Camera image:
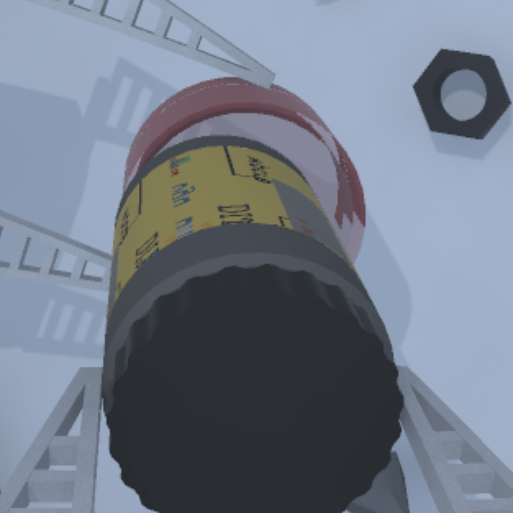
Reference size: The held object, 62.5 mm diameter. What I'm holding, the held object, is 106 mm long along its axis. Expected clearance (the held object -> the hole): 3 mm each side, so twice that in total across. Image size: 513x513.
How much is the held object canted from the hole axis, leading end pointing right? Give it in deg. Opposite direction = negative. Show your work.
Leading end at (218, 233)
50 mm back along its center line: (232, 304)
If it were straight, that would be at (231, 304)
The difference has a component of 1.3 px right
At about 3.98 px/mm, that's 1.3 / 3.98 = 0.3 mm
Its tail end leans asin(0.3 / 50) = 0° that way
Final answer: 0

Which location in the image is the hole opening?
(244, 223)

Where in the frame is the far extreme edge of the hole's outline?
(265, 320)

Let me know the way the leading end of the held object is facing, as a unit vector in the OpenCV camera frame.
[-0.03, -0.47, 0.88]

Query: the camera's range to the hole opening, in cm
27.3 cm

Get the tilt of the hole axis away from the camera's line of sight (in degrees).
21 degrees

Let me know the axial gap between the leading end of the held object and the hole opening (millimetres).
3.2 mm

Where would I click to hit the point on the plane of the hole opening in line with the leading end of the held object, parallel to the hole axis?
(217, 229)

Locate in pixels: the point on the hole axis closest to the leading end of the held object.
(245, 227)

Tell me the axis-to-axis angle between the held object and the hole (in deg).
0 degrees
